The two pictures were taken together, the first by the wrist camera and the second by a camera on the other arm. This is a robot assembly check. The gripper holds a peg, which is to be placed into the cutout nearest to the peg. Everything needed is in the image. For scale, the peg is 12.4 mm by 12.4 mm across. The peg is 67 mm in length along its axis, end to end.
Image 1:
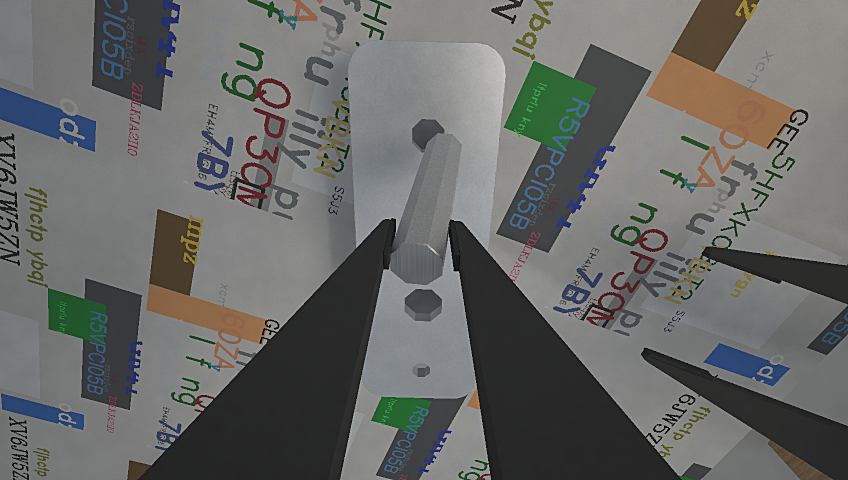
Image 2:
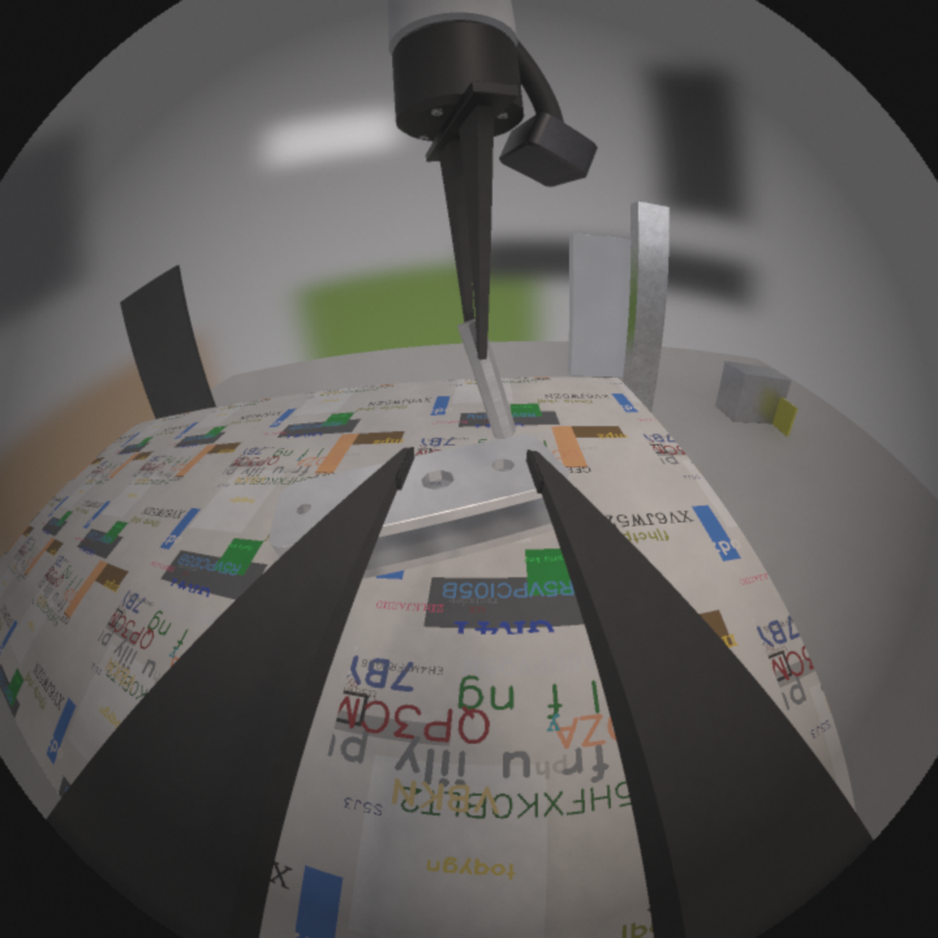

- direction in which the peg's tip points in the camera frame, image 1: [0.15, -0.59, 0.79]

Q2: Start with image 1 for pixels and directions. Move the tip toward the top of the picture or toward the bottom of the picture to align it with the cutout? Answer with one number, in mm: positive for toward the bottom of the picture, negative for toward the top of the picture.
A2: -1

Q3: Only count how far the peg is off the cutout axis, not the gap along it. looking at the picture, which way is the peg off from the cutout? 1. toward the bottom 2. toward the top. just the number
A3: 1
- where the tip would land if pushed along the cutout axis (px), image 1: (441, 138)
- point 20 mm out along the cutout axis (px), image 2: (502, 437)
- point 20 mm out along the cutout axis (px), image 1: (428, 144)
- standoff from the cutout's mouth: 25 mm

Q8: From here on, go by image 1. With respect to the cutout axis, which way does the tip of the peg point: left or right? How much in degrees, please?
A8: right, 7.7°

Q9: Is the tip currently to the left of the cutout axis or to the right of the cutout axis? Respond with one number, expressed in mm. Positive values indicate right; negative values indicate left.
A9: 6
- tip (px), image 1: (444, 149)
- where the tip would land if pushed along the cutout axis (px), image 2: (505, 470)

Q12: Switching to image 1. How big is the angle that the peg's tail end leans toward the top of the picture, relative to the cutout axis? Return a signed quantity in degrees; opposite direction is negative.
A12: -12.4

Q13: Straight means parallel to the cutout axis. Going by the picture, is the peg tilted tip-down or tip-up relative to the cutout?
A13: tip-up
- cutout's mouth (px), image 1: (428, 136)
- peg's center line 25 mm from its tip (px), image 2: (492, 394)
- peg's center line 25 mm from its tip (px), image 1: (436, 181)
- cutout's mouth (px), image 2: (503, 465)
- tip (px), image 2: (505, 433)

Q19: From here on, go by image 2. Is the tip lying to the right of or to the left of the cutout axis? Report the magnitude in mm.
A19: right, 1 mm

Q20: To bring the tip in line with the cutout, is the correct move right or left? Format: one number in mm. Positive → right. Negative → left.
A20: -1
